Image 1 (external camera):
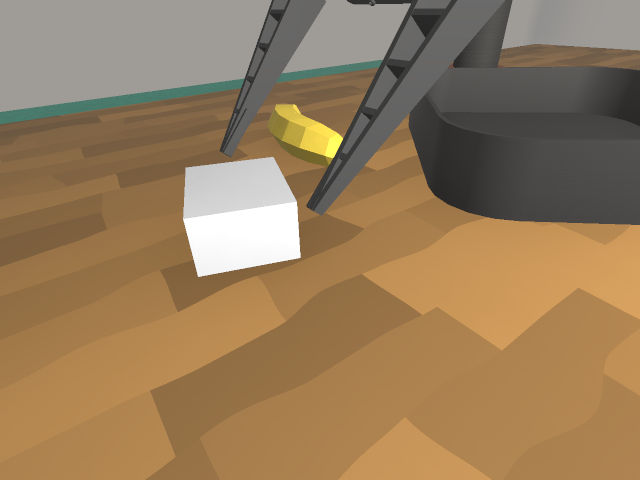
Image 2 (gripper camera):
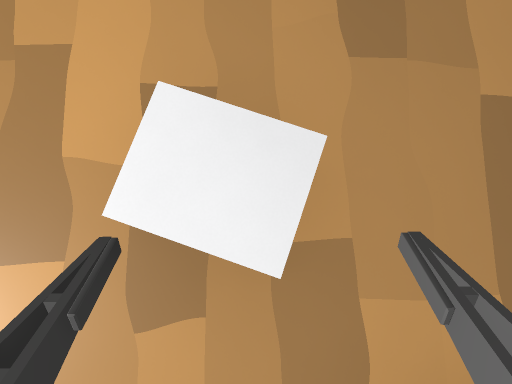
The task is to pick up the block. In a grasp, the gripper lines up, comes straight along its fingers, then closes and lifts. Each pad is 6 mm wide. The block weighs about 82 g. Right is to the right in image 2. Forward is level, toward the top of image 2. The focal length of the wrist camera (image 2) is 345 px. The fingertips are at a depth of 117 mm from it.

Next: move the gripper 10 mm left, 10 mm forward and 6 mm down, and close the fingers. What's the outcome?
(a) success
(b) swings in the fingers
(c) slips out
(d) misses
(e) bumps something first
a

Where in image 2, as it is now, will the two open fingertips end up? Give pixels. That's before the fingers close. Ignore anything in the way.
[102, 215] and [363, 210]
